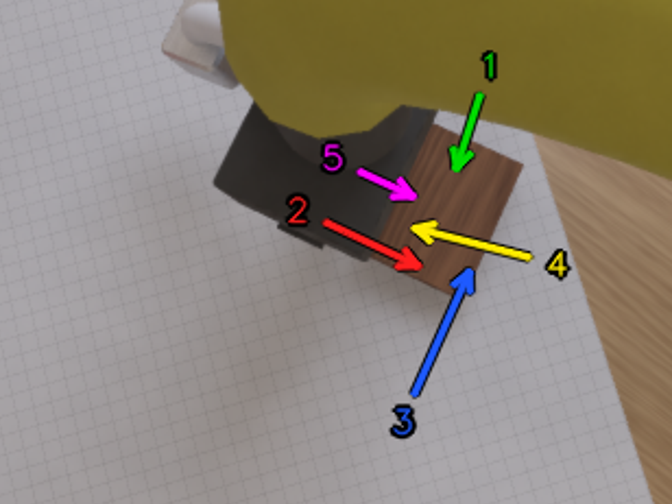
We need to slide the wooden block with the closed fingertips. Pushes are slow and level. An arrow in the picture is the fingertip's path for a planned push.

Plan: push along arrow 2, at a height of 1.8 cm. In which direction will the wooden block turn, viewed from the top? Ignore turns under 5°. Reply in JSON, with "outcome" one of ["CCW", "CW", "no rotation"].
{"outcome": "CCW"}

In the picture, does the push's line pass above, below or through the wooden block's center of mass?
Below it

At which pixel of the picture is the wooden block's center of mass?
(442, 211)

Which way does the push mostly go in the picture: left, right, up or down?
right

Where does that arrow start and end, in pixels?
From (326, 222) to (417, 265)
